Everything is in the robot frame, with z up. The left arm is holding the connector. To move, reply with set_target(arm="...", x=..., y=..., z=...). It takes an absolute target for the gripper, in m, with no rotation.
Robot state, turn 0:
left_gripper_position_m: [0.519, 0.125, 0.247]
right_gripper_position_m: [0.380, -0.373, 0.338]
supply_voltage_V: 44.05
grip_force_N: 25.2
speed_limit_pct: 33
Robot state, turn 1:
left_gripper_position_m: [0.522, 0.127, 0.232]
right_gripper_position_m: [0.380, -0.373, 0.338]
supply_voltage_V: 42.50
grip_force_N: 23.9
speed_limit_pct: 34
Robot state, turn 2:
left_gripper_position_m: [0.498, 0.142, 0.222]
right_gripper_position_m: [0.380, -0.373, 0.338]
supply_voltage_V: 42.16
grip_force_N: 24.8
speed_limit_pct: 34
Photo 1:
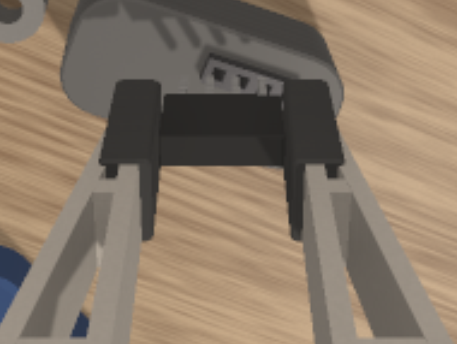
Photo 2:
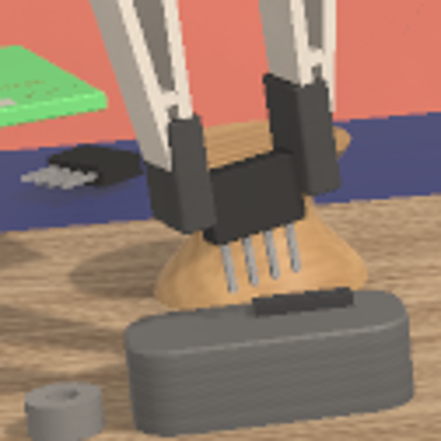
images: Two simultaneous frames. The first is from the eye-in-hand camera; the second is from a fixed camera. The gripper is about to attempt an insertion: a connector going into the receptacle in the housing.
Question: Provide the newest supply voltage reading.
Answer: 42.16 V
